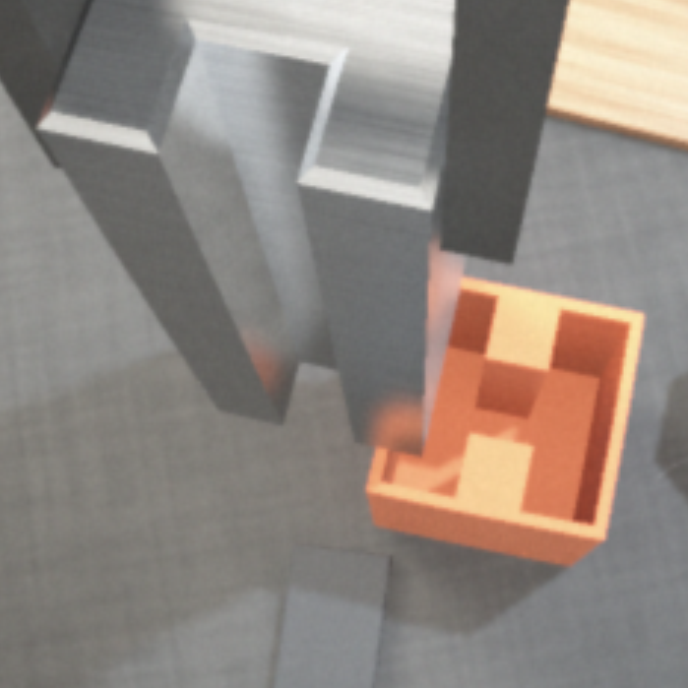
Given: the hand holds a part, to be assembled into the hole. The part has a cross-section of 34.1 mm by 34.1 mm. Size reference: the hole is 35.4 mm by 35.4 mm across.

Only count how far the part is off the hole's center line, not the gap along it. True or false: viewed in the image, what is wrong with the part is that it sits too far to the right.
False
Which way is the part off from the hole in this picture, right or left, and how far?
Left, 27.4 mm
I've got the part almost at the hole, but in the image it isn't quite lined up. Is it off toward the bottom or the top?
top
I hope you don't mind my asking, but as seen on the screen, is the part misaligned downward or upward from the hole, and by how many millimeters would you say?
Upward, 10.5 mm
